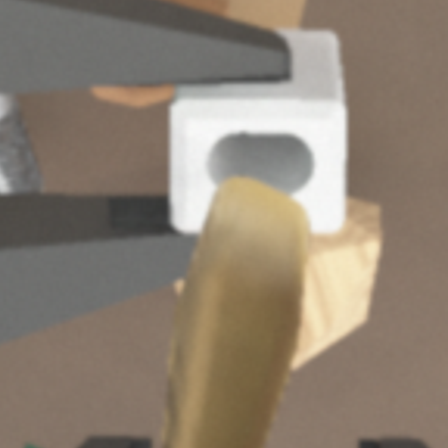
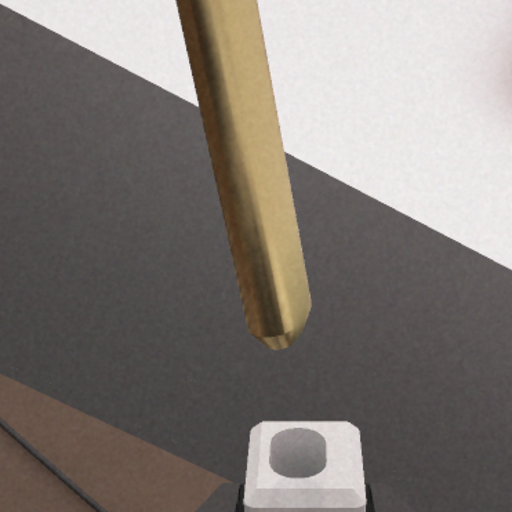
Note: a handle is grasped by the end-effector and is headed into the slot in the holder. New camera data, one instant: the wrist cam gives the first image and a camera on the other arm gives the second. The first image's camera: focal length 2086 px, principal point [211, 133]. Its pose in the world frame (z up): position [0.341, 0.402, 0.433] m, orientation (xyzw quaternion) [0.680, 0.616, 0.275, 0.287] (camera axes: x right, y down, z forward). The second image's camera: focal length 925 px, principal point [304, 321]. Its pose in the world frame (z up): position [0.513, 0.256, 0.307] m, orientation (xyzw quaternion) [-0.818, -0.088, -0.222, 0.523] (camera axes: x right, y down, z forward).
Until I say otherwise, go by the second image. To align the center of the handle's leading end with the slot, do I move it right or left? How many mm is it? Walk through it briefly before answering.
Leading end at [284, 336], slot at [298, 452]
Gap along the axis ≈ 23.0 mm
Pushed straight in, it lands at [285, 451]
Its miss has a component of 12.3 px left
Scale that way ≈ 5.62 px/mm
Offset = 12.3 / 5.62 = 2.2 mm
=> right, 2.2 mm
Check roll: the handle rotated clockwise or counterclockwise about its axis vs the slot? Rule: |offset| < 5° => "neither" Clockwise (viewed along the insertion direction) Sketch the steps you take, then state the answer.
Across its leading end, its midline runs from [271, 335] to [297, 337]
Matched to the slot, that would run from [270, 338] to [299, 334]
So it's rolled about 24° clockwise
=> clockwise
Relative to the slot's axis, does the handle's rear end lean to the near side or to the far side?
near side
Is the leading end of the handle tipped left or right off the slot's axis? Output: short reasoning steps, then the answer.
Leading end at [284, 336]
50 mm back along its center line: [224, 33]
If it were straight, that would be at [281, 26]
The difference has a component of 56.7 px left
At about 7.02 px/mm, that's 56.7 / 7.02 = 8.1 mm
Its rear end leans asin(8.1 / 50) = 9° that way, so its leading end points right
=> right
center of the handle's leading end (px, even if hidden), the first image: [261, 209]
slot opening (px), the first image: [260, 164]
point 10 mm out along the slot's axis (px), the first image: [260, 189]
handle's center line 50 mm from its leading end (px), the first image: [241, 306]
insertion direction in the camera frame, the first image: [0.02, -0.34, 0.94]
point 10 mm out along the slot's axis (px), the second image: [297, 403]
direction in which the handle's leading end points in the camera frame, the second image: [0.16, 0.87, 0.47]
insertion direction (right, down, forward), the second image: [0.00, 0.90, 0.44]
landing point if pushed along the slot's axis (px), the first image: [261, 150]
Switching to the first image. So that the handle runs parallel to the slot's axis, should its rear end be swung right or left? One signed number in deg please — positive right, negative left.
+3
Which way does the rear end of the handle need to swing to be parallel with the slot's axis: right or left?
right
